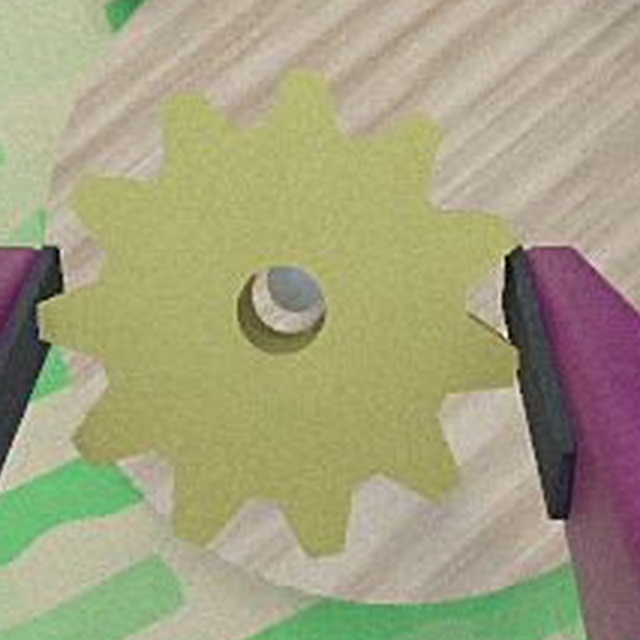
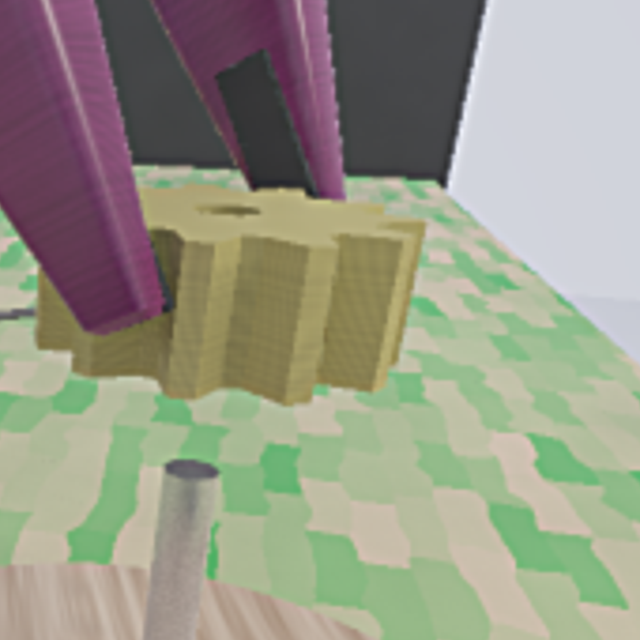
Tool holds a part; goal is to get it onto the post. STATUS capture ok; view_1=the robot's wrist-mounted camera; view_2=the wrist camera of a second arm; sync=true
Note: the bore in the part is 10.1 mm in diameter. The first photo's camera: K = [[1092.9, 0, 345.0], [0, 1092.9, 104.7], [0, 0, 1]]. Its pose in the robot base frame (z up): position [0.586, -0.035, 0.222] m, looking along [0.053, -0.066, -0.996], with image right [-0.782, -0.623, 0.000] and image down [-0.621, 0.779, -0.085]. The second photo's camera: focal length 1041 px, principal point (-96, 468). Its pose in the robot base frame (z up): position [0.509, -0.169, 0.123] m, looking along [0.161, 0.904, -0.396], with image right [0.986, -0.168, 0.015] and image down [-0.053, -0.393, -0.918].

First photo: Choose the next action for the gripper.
It's lined up and straight, so slide it straight on.

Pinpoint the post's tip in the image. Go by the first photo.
(296, 282)

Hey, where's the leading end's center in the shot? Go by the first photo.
(290, 293)

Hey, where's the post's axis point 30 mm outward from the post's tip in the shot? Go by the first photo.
(286, 300)

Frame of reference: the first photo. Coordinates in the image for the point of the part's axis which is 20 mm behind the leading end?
(281, 309)

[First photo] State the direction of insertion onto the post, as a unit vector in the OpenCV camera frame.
[0.00, 0.08, 1.00]

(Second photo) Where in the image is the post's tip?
(191, 469)

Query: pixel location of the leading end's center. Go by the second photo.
(208, 346)

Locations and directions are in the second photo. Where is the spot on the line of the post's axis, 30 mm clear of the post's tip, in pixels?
(215, 291)

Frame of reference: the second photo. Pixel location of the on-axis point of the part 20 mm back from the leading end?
(225, 218)

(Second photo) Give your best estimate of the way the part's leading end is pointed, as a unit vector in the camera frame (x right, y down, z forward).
[-0.01, 0.92, 0.40]

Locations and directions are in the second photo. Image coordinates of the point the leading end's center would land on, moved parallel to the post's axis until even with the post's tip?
(191, 469)

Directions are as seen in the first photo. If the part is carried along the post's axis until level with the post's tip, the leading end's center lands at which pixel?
(297, 281)
